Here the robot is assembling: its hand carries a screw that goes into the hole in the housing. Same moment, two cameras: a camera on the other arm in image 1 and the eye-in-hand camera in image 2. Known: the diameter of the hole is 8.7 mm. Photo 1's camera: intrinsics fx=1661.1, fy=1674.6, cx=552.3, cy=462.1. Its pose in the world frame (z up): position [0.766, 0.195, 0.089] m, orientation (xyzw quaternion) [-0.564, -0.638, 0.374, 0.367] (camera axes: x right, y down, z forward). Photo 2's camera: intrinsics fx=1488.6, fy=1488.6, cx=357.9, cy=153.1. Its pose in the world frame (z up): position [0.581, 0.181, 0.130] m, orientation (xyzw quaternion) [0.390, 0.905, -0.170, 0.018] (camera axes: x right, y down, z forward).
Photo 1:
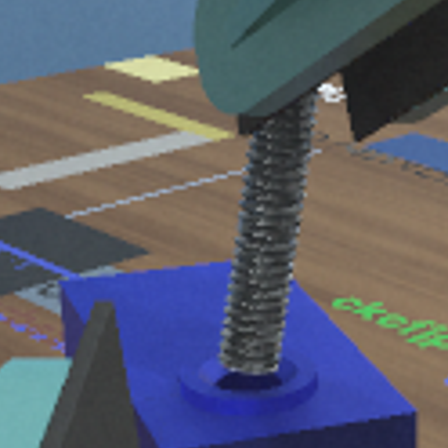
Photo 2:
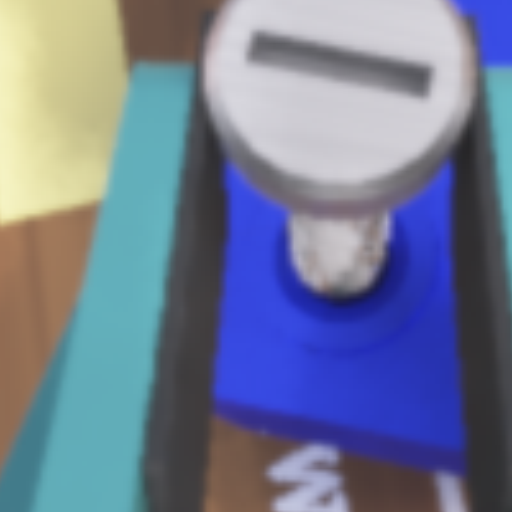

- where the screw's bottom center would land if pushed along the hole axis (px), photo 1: (248, 371)
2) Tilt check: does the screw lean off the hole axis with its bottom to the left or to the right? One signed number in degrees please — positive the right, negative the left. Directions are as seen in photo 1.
-10
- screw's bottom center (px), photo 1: (248, 365)
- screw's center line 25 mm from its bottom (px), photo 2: (339, 183)
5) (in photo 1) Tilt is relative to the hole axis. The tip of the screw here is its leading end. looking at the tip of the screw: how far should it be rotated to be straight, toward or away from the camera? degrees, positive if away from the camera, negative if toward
+4°
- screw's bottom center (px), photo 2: (338, 252)
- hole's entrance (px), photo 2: (340, 254)
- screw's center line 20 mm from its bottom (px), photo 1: (270, 212)
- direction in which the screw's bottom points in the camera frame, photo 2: [-0.01, 0.27, 0.96]
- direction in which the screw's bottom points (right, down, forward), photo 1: [-0.20, 0.91, 0.36]
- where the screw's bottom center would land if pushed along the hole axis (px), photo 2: (340, 254)
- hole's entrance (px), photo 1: (248, 371)
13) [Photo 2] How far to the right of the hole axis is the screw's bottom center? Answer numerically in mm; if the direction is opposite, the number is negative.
0.0
